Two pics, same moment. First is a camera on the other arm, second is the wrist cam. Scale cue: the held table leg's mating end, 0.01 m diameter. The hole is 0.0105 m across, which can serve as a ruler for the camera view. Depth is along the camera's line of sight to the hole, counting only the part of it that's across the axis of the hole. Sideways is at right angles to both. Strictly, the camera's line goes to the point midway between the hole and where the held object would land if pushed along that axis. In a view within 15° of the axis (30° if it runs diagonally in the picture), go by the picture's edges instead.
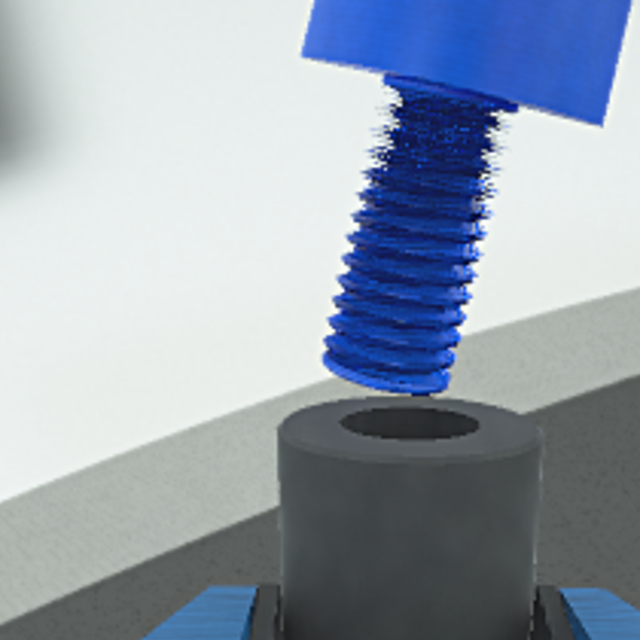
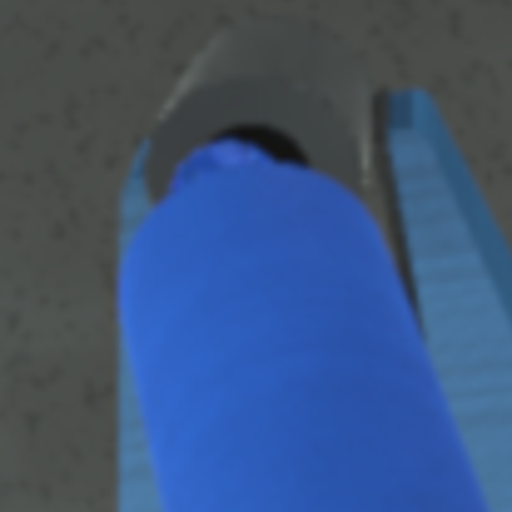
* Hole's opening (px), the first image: [410, 422]
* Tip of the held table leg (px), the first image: [384, 374]
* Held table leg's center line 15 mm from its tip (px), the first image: [430, 178]
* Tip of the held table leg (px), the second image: [225, 191]
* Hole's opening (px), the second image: [252, 177]
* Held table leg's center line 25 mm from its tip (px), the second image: [260, 305]
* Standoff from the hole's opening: 4 mm
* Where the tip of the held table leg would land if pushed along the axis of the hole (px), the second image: [230, 178]
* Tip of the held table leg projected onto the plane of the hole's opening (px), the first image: [383, 421]
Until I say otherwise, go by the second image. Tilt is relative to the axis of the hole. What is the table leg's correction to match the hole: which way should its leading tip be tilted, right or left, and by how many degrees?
Right, 13 degrees
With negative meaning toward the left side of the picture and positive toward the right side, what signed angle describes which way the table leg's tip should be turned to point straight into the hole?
+13°
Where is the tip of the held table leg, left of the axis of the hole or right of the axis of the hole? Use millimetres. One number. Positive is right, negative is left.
-2
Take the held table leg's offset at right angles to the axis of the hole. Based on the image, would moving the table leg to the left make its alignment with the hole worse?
Yes
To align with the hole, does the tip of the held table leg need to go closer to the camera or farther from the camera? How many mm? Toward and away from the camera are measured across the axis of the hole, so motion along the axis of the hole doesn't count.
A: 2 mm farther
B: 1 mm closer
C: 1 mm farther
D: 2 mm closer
B
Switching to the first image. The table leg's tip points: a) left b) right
a
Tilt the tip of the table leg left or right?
Right
